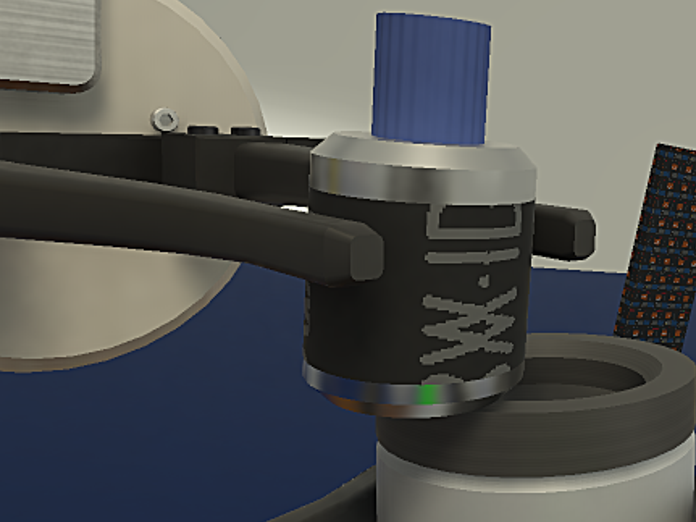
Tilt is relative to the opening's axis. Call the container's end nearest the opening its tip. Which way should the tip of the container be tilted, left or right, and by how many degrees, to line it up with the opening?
Right, 3 degrees

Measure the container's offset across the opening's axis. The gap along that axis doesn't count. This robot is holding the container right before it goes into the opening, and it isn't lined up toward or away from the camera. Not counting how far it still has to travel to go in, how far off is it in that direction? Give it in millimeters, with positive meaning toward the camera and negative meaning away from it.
+10.9 mm

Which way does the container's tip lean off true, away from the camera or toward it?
Away

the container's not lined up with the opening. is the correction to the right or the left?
to the right

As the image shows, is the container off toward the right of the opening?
No
